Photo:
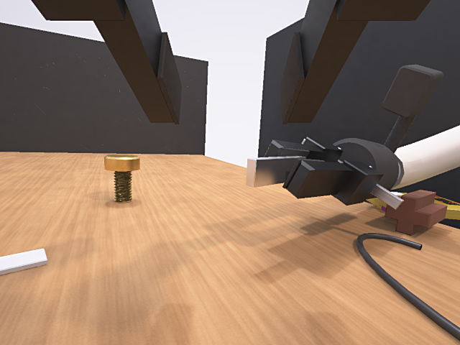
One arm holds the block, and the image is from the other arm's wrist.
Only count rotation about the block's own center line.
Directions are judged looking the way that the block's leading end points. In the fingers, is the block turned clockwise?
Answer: Yes
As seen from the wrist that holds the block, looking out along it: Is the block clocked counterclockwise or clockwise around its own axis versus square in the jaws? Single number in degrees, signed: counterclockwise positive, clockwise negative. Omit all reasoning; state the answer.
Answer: -24
